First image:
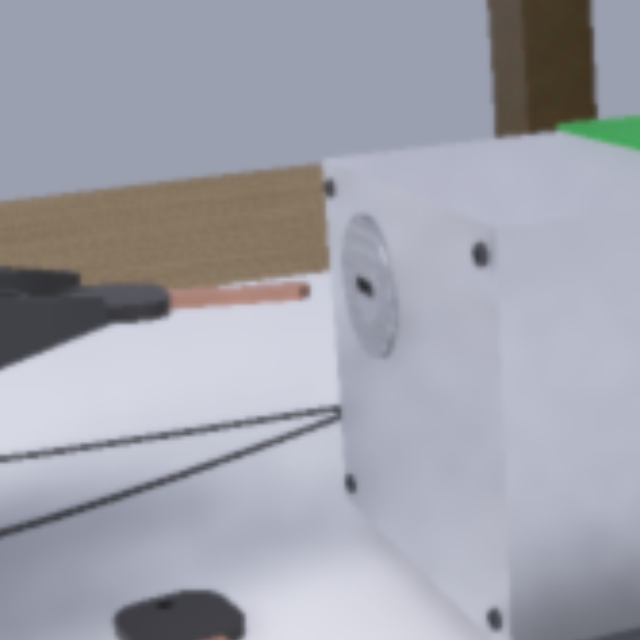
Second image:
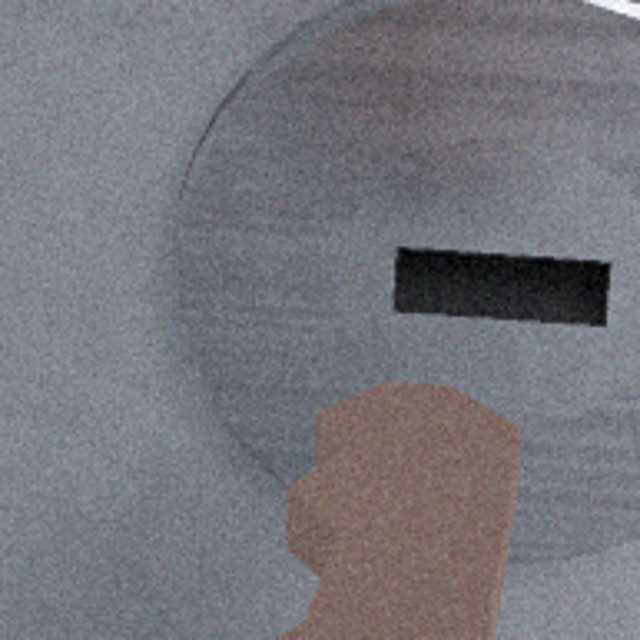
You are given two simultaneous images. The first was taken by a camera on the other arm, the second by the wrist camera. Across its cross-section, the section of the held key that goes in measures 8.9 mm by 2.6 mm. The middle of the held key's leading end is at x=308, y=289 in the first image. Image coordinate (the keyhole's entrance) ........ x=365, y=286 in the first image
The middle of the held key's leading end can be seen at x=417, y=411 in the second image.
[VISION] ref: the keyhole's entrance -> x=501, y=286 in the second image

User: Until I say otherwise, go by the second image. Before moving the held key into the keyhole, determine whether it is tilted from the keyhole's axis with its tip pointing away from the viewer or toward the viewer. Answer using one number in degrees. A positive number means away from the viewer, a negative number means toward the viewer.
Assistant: 4
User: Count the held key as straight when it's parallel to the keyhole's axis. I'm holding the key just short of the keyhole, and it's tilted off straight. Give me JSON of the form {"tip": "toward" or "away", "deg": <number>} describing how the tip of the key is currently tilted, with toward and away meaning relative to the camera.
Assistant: {"tip": "away", "deg": 4}
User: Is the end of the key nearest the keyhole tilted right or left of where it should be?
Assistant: right
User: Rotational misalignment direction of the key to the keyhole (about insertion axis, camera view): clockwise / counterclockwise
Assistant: counterclockwise
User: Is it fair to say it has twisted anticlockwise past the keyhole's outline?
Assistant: Yes
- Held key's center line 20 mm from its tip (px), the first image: x=212, y=296
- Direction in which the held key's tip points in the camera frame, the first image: [0.97, -0.07, 0.21]
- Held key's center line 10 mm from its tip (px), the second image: x=388, y=542
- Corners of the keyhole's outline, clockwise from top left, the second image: x=396, y=245, x=611, y=261, x=606, y=326, x=392, y=311
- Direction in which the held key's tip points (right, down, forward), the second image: [0.08, -0.28, 0.96]
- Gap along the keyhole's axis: 11 mm
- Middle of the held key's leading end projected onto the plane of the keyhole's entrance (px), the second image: x=432, y=273
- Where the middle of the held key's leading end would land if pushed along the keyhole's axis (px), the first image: x=359, y=282
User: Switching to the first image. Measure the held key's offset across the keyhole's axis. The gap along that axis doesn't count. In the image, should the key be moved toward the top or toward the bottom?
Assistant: Bottom
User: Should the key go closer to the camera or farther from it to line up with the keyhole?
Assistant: Closer
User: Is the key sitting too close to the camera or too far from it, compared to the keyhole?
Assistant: Too far
